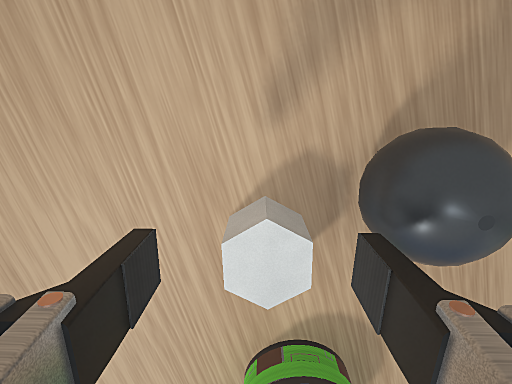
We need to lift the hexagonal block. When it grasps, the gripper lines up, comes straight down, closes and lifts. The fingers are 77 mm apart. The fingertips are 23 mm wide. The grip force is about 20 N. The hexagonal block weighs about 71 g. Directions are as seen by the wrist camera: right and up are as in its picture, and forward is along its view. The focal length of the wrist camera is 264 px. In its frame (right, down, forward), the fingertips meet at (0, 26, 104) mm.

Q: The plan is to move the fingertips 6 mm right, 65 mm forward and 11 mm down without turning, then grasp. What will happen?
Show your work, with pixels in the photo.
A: Open fingertips: (205, 248) and (326, 251)
Their height above the table: 14 mm
Way in: clear.
The fingers overlap it by 26 mm from their tips.
Width at the pads: 48 mm
Once gripped, the pads press on it head-on.
Weight: about 71 g
Center of mass: (266, 248), 5 mm horizontally from the middle of where it's gripped
The pads can hold that.
Answer: It's held firmly, and lifts cleanly.

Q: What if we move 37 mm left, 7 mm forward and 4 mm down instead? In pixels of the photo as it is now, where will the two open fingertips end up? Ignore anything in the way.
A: (77, 261) and (260, 265)
